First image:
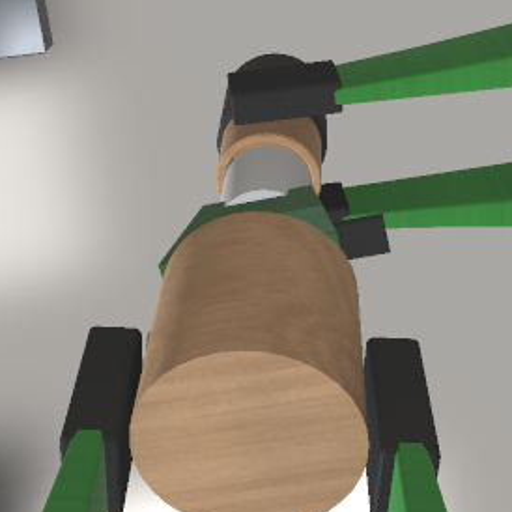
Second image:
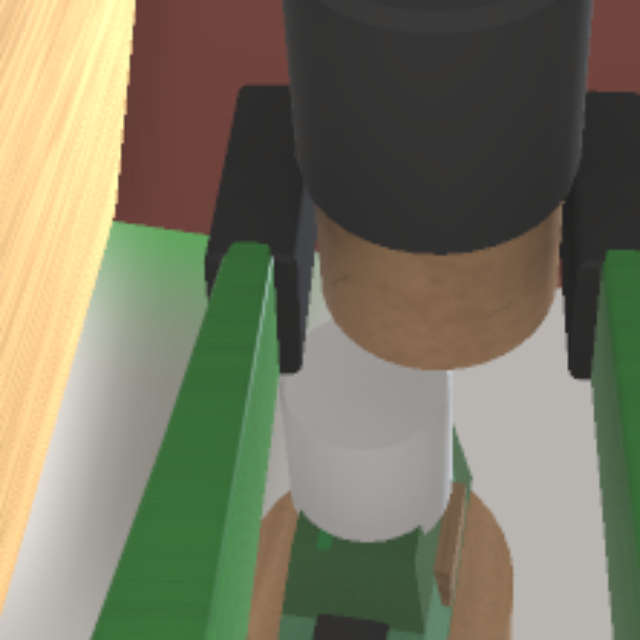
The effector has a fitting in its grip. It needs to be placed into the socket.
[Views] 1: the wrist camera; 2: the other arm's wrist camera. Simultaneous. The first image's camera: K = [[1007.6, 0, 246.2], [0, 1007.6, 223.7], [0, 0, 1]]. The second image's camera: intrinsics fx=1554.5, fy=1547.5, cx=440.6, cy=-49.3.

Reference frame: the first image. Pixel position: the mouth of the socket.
(268, 181)
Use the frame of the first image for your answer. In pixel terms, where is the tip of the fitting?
(268, 183)
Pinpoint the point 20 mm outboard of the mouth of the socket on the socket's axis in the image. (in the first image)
(265, 222)
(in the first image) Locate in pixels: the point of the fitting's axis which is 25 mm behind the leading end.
(264, 240)
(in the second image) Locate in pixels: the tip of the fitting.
(365, 378)
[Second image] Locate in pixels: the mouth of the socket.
(439, 273)
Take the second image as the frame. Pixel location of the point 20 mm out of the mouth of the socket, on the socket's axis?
(439, 380)
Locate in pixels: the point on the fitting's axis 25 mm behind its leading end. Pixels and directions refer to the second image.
(372, 494)
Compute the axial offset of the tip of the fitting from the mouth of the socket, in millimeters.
17.7
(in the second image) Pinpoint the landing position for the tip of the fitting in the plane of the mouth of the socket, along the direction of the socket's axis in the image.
(360, 283)
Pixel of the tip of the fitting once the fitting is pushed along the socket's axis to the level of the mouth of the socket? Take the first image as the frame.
(271, 149)
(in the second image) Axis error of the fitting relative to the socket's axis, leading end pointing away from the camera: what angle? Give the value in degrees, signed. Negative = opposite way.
0
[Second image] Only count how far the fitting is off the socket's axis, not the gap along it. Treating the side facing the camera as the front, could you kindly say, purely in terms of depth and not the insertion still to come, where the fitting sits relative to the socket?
In front of it
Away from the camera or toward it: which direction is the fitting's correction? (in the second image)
Away from the camera.
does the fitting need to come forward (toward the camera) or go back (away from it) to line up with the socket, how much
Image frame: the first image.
back, 8.9 mm
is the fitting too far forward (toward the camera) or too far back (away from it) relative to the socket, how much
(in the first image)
too far forward, 8.9 mm
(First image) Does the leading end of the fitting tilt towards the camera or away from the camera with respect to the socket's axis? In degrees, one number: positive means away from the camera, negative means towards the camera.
0
